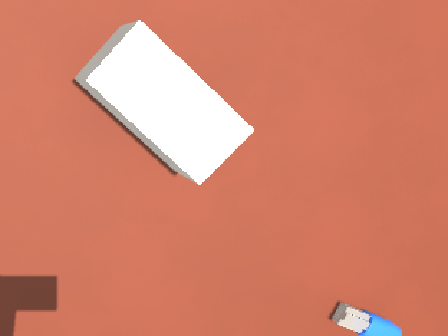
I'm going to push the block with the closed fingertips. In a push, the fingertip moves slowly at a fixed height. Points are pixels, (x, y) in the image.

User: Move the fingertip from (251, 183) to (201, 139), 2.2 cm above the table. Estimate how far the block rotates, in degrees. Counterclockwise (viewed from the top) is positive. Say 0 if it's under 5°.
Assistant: 0
